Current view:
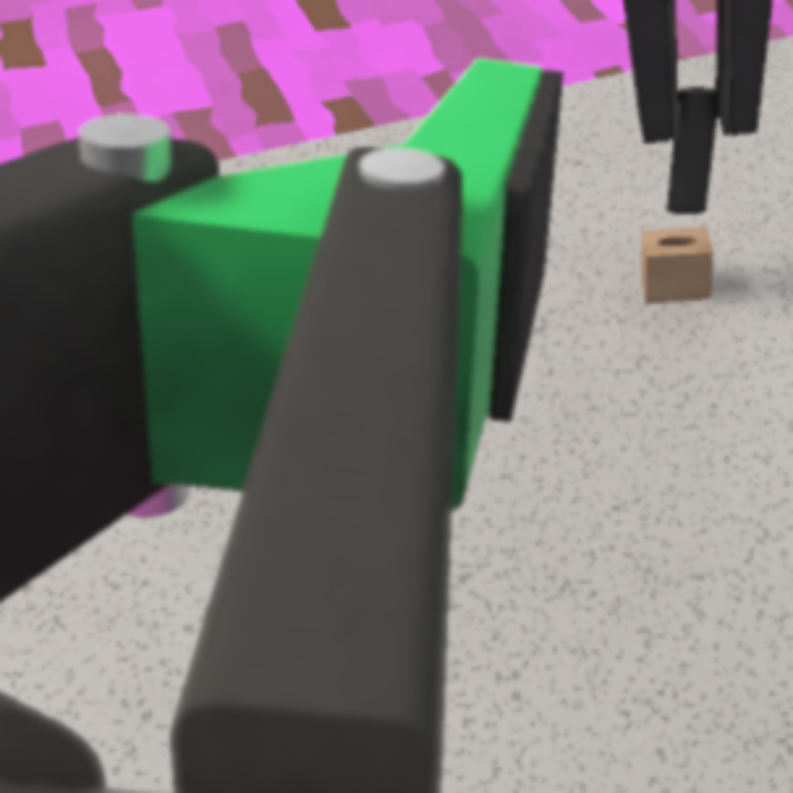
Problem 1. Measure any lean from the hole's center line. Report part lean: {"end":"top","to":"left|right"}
{"end":"top","to":"right"}
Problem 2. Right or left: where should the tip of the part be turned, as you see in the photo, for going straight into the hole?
right
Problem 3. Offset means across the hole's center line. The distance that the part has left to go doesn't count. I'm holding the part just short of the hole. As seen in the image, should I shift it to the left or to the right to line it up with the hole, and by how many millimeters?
To the left, 1 mm
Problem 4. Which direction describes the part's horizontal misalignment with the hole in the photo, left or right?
Right
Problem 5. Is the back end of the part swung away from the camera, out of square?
Yes
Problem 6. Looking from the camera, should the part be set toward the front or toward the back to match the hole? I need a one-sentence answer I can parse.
It should be set toward the back.
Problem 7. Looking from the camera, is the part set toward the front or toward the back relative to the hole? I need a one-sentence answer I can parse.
It is set toward the front.
